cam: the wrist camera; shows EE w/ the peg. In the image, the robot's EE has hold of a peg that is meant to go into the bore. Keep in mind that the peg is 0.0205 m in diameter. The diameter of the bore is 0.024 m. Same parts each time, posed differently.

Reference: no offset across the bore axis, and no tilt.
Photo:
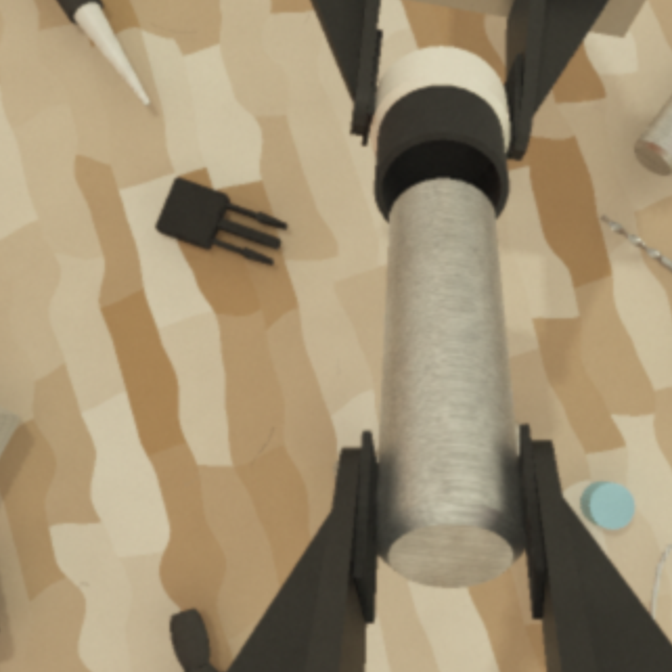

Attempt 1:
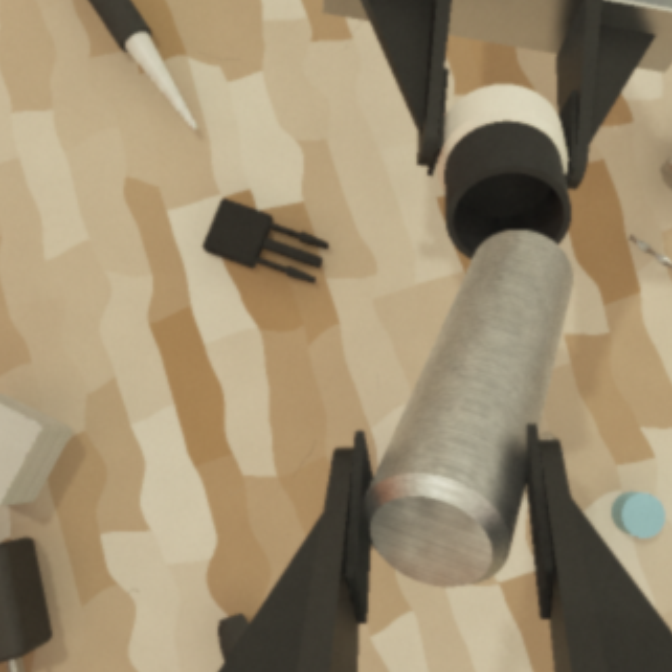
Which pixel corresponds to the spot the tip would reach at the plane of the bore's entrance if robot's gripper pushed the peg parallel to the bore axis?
[515, 214]
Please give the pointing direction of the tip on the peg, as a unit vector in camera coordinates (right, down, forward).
[0.28, -0.53, 0.80]

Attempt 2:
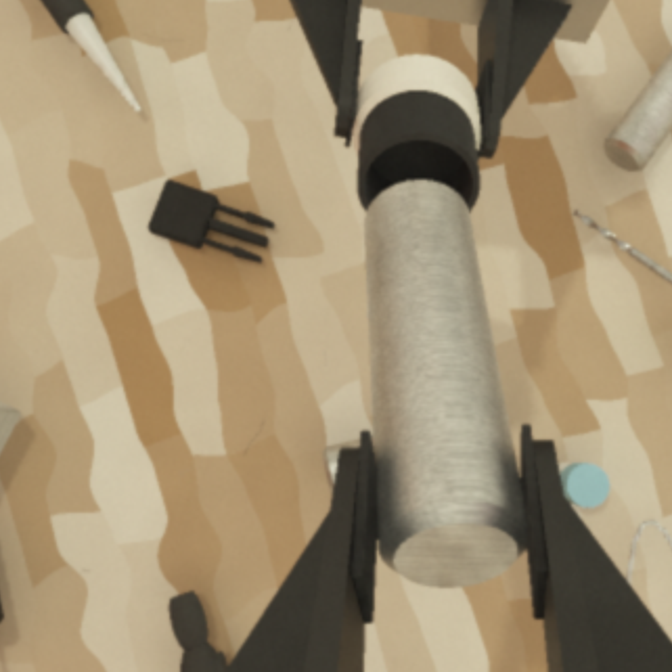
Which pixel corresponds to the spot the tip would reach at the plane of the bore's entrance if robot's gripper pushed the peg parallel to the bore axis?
[414, 153]
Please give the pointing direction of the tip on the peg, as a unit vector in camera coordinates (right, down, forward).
[-0.06, -0.70, 0.71]

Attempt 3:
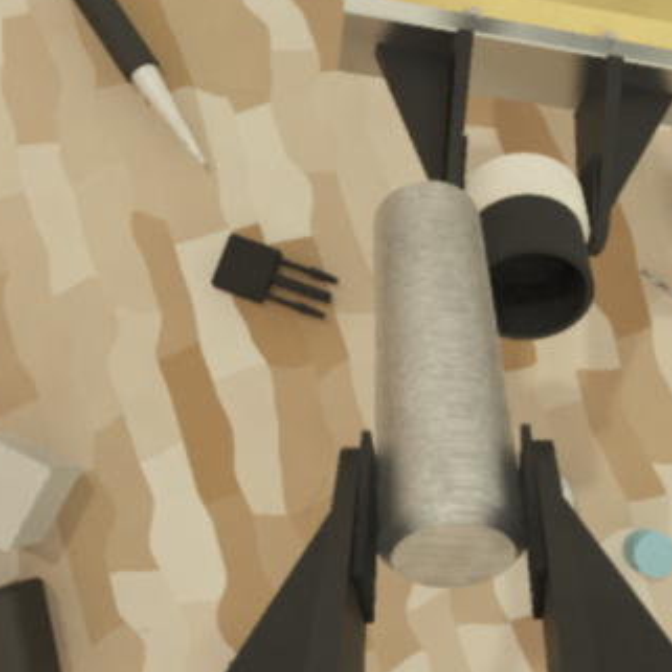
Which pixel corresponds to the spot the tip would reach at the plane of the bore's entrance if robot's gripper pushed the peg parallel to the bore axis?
[426, 213]
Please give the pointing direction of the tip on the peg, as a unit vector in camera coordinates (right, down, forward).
[-0.03, -0.70, 0.71]

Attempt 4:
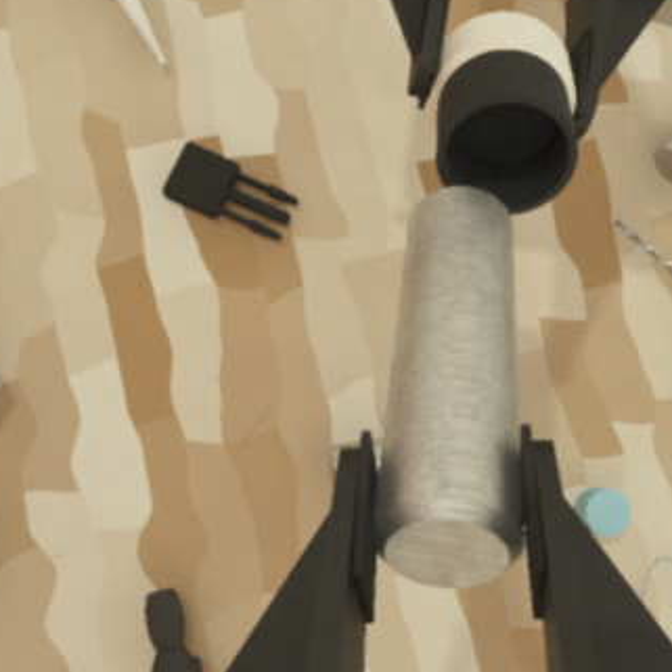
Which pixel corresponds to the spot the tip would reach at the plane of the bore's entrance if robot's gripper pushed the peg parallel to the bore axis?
[460, 201]
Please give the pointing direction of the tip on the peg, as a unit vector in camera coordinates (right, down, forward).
[0.07, -0.68, 0.73]

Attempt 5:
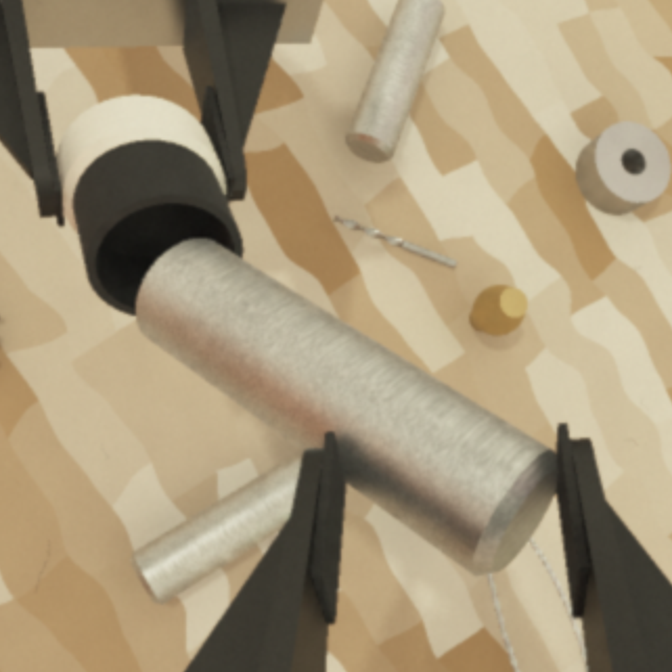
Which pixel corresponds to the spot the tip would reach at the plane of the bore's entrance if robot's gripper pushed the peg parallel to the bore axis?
[172, 271]
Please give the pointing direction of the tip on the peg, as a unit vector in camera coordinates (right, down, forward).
[-0.77, -0.46, 0.44]

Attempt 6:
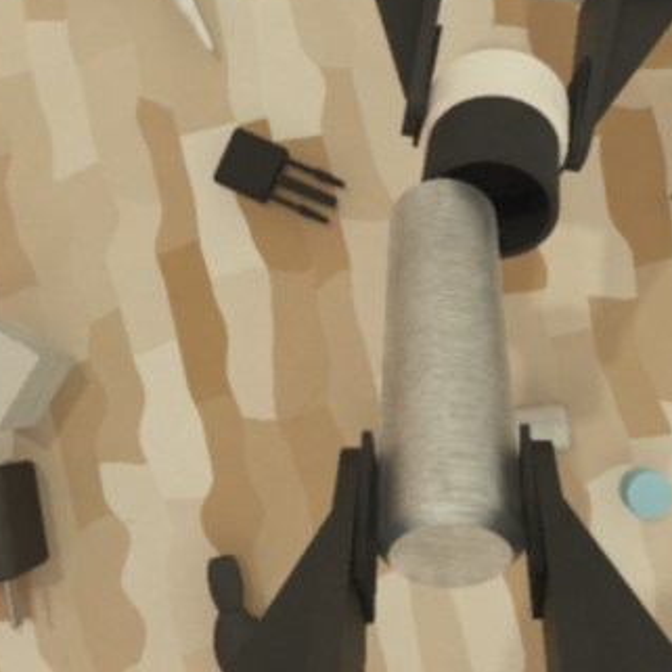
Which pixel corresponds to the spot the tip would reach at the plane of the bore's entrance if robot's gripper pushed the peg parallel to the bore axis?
[442, 212]
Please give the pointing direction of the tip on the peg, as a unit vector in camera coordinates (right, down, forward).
[0.02, -0.71, 0.71]

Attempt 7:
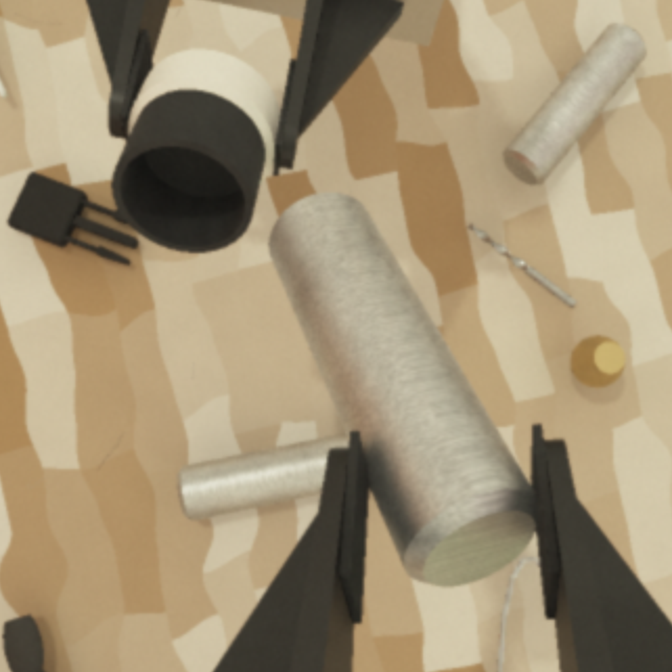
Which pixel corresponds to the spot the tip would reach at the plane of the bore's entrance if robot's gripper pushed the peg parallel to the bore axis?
[320, 212]
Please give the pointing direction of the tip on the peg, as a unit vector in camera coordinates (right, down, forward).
[-0.36, -0.65, 0.66]
